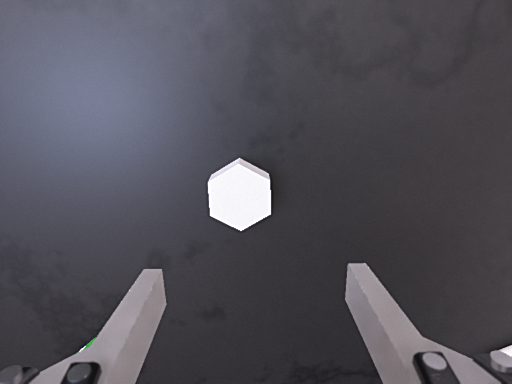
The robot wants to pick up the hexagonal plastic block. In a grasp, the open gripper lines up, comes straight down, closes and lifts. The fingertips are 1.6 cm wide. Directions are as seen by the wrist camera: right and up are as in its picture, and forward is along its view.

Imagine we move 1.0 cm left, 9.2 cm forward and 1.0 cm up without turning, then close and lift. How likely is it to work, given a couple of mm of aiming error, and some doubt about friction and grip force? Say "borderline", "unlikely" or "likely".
unlikely
